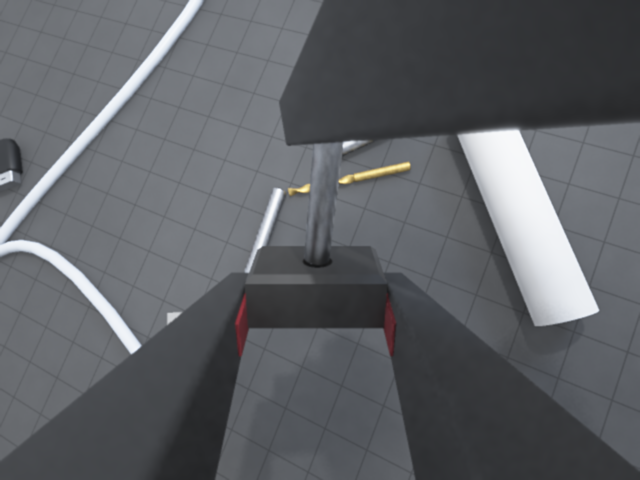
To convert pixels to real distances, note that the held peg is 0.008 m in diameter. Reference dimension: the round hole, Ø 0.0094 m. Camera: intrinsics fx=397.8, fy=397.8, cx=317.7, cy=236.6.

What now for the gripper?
Swing the held peg's rear end 5 degrees left and 8 degrees farther from the camera, pivoting on its tip. Then push it straight in.
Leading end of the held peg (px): (316, 258)
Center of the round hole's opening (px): (317, 261)
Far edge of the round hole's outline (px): (317, 255)
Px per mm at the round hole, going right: 3.2
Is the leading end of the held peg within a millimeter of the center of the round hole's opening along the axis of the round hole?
Yes
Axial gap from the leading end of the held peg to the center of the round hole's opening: 0.8 mm
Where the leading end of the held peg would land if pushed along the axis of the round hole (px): (316, 260)
